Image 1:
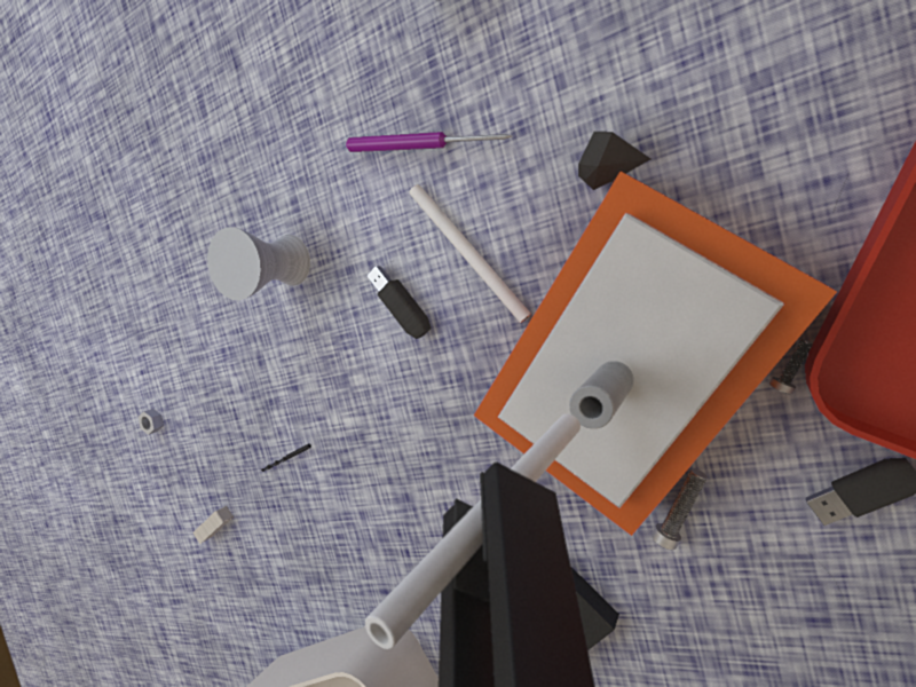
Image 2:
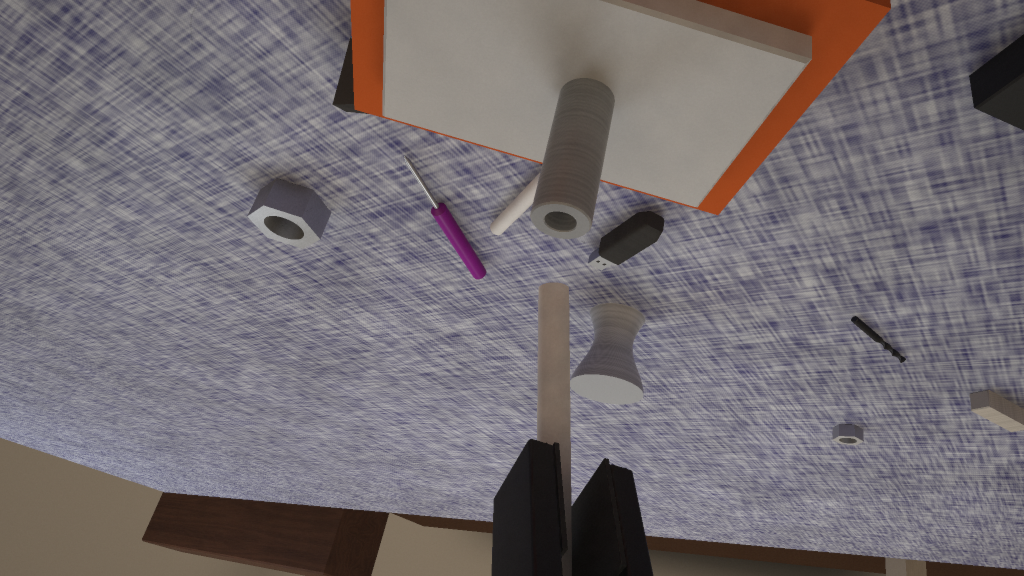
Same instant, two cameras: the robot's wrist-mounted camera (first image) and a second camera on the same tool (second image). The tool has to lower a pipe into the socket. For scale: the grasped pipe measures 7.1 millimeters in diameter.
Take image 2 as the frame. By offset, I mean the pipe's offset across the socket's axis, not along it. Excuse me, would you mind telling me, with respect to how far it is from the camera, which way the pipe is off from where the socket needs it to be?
Too far from the camera

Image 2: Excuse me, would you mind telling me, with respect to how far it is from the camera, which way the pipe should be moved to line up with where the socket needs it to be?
Nearer the camera

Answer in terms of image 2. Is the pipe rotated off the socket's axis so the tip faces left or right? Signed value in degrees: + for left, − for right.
11

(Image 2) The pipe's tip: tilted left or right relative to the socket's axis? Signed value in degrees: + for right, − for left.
-11

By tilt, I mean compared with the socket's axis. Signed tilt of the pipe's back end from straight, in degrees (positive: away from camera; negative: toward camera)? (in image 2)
+3°

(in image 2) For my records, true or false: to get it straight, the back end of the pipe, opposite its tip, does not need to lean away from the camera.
True
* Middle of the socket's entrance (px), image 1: [591, 407]
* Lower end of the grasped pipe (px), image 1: [569, 424]
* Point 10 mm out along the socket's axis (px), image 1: [583, 416]
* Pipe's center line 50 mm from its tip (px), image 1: [488, 512]
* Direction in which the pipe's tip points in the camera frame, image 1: [0.54, -0.31, 0.78]
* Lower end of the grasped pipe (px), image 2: [553, 288]
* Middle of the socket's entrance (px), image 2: [560, 222]
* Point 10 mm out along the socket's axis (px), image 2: [552, 256]
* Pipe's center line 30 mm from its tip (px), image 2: [553, 417]
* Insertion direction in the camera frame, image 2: [0.21, -0.86, 0.47]
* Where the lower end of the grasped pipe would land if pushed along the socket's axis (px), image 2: [566, 228]
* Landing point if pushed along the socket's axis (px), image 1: [582, 408]

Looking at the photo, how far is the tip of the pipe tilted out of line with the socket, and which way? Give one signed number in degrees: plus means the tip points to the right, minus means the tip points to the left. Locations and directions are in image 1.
7°
